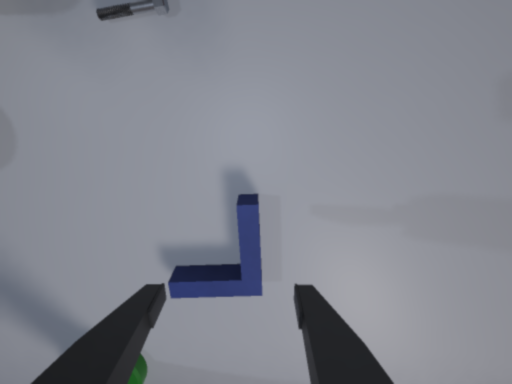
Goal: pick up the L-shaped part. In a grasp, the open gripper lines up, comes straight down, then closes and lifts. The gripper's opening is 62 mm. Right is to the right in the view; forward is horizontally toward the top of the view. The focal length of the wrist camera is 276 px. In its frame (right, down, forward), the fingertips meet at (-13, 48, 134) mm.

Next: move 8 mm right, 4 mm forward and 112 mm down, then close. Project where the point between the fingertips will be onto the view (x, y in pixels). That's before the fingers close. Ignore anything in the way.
(252, 198)

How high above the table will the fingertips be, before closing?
15 mm

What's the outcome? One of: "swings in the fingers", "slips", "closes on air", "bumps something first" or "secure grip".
secure grip

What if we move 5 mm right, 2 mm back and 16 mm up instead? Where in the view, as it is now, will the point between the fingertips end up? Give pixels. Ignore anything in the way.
(237, 319)

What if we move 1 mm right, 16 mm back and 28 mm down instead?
(236, 282)

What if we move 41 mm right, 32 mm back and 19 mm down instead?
(304, 314)

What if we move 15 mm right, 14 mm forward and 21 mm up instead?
(261, 298)

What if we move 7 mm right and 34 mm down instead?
(247, 253)

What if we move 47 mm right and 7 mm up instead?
(331, 302)

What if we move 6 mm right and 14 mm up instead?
(240, 313)

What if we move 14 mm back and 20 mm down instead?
(234, 287)
